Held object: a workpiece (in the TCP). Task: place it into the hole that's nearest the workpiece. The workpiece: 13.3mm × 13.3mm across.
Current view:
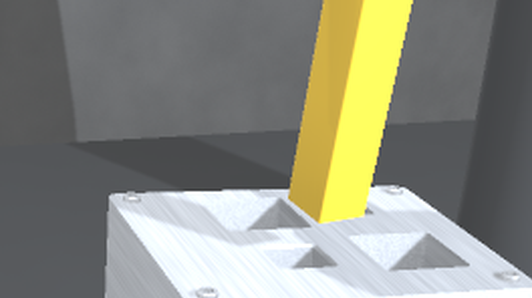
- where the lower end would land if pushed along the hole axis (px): [318, 257]
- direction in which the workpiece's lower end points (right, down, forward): [-0.13, 0.78, 0.61]
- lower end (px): [325, 206]
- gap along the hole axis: 13 mm
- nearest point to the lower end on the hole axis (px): [304, 205]
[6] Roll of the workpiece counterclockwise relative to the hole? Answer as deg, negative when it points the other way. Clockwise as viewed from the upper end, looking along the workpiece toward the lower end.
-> 13
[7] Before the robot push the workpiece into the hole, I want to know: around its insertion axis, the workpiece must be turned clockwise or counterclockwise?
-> Clockwise
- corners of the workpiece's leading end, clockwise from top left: [286, 197], [332, 190], [365, 215], [318, 223]
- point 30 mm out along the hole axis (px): [314, 130]
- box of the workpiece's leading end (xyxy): [286, 190, 365, 223]
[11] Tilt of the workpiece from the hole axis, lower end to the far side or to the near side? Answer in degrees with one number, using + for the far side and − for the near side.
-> 7
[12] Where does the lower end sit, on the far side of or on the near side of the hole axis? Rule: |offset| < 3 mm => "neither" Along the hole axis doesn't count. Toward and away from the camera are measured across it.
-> neither
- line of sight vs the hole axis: 69°
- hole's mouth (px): [298, 255]
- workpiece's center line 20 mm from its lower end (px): [342, 125]
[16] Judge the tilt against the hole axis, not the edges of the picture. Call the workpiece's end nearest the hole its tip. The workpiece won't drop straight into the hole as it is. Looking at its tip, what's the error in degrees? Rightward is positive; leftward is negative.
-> -3°
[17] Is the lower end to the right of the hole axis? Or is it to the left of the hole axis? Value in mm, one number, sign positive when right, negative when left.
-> 5
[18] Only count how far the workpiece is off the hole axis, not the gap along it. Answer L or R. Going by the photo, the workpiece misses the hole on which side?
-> R
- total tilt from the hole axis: 8°
